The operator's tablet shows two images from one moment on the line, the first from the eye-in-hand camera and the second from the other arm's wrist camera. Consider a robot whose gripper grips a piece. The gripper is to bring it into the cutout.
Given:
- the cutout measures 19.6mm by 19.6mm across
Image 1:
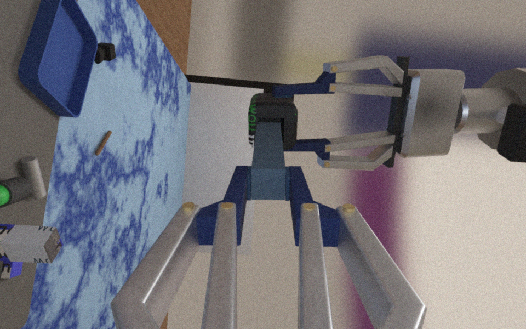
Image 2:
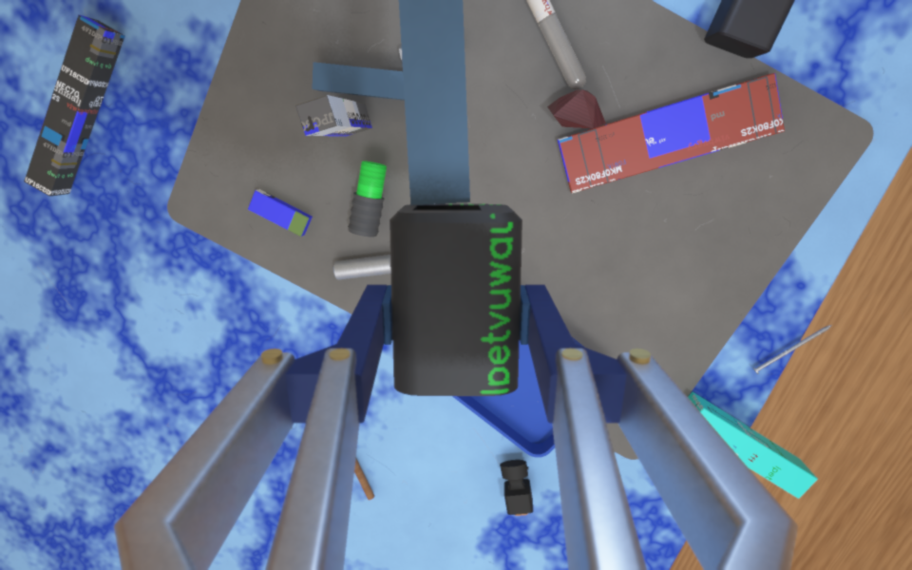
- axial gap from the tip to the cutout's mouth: 1.5 mm
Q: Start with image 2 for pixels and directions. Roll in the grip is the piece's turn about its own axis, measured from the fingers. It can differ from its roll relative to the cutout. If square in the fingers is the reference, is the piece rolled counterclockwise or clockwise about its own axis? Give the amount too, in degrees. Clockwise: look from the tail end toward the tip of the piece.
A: 0 deg
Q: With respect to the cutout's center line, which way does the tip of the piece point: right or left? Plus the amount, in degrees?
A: right, 2 deg
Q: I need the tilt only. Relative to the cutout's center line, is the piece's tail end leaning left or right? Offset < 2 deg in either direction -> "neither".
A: left
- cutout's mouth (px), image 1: (271, 130)
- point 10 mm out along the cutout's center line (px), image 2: (447, 173)
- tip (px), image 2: (441, 202)
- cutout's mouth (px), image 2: (447, 207)
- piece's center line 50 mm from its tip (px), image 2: (432, 24)
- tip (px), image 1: (268, 133)
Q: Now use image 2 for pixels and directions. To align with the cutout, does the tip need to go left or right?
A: right
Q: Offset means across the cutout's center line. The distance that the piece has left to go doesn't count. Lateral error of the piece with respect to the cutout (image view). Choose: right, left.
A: Left
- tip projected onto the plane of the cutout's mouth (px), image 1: (268, 132)
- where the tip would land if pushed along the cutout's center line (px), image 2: (441, 207)
